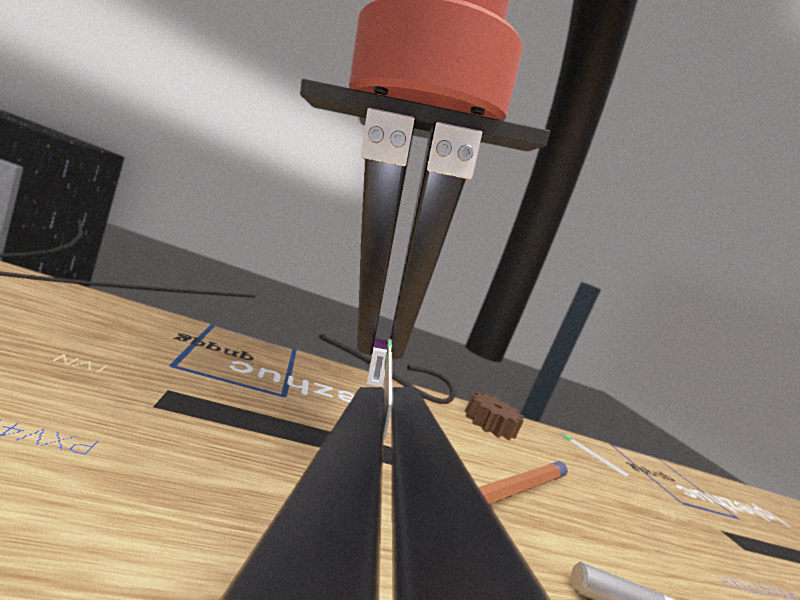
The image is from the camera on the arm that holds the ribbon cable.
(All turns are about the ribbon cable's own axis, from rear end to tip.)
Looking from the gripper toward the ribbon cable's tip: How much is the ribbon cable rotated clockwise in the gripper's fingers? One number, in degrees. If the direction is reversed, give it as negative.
9
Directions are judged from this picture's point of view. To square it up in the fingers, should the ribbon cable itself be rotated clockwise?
No
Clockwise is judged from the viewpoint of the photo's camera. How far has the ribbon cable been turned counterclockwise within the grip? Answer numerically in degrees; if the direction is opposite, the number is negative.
-9
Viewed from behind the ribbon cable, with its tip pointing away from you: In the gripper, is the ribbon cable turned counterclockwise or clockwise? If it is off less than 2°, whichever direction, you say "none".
Clockwise
